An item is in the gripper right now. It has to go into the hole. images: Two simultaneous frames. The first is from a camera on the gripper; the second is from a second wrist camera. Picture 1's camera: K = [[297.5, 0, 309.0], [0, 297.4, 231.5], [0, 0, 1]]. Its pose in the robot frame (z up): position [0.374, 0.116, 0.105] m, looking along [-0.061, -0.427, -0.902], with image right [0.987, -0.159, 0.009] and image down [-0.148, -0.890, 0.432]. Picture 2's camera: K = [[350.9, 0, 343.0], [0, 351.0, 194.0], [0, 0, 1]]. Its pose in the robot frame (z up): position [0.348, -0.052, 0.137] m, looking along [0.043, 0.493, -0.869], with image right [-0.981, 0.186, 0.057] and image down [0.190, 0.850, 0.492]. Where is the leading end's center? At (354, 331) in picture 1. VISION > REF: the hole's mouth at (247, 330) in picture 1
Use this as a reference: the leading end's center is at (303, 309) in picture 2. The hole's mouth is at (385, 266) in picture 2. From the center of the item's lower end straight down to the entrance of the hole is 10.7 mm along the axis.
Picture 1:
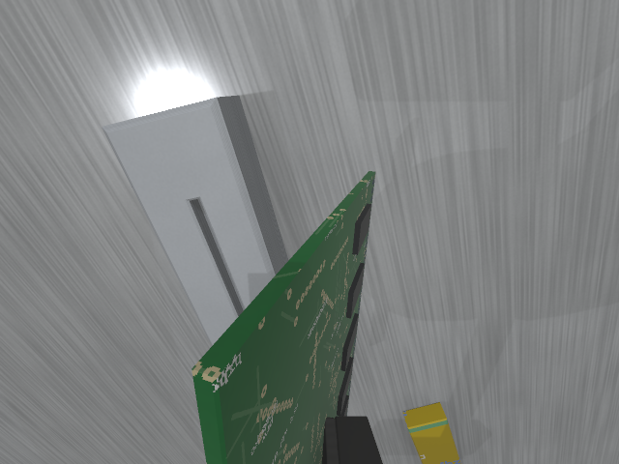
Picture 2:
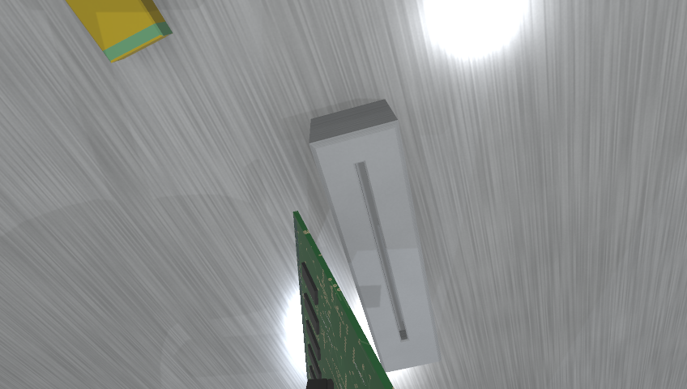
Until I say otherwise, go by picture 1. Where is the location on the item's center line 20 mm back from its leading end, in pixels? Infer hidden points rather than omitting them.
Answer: (337, 386)

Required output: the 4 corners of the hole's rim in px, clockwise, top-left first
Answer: (189, 205), (200, 202), (286, 414), (279, 415)

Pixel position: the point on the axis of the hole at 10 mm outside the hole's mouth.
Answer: (242, 353)

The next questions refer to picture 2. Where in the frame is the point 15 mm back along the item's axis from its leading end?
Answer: (315, 340)

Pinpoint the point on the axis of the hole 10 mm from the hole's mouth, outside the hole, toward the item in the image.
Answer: (390, 284)

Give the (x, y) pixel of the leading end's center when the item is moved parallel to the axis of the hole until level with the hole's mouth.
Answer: (304, 289)

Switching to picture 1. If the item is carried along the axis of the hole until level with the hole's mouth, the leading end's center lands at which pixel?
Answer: (349, 307)

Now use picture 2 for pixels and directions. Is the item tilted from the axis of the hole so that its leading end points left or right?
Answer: left

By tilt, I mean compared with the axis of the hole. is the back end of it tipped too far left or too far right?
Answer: right

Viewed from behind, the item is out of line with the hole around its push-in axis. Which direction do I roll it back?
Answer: Counterclockwise

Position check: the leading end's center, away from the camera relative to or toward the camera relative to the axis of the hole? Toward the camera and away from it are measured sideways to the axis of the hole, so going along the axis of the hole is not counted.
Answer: away

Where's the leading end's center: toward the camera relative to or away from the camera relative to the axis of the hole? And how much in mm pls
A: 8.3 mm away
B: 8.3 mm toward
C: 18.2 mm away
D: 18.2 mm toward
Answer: A

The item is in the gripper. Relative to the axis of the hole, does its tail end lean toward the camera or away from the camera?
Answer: away

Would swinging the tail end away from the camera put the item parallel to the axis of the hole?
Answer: no

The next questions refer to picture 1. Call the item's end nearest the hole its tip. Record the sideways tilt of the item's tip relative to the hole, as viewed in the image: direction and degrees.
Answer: Right, 19.8°

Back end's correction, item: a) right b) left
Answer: a
